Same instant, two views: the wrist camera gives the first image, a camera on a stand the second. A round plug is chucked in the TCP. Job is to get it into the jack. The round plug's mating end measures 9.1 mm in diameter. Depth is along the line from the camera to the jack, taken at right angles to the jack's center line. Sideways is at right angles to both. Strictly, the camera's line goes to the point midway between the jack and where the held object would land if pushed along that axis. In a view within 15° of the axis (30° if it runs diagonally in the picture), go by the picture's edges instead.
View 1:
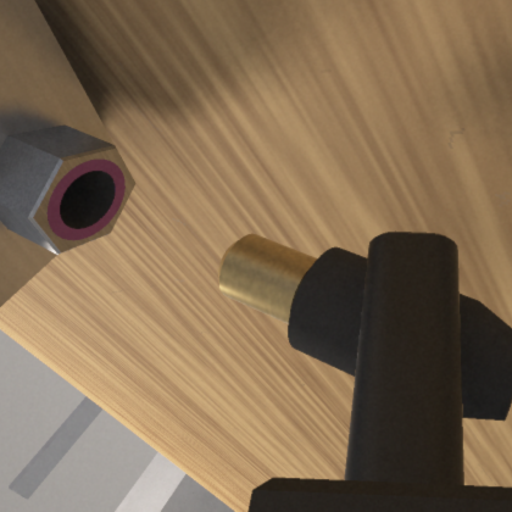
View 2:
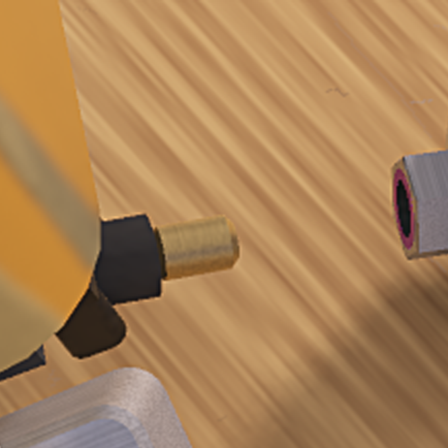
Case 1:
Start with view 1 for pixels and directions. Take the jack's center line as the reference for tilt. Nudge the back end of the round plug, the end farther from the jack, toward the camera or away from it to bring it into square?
Away from it
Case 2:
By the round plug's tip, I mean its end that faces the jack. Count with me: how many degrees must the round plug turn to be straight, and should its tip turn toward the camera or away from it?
2 degrees, toward the camera.
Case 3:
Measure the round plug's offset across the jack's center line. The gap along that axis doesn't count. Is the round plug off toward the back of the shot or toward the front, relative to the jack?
Toward the front
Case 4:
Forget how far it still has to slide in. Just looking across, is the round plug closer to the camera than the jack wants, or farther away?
closer
